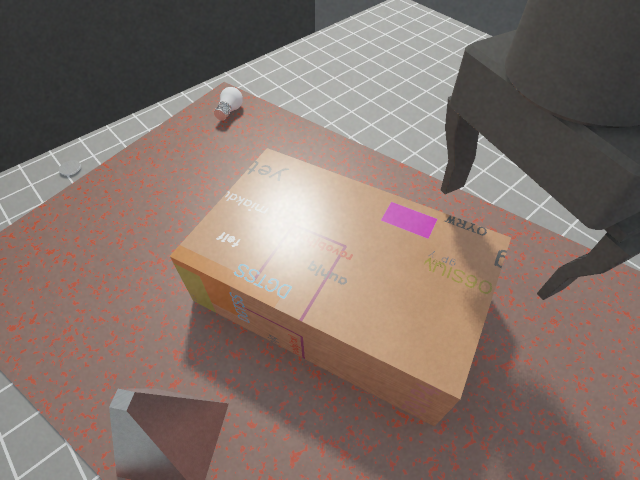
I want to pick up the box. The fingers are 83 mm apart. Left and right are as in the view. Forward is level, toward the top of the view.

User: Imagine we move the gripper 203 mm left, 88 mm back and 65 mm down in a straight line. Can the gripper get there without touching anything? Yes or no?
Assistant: No
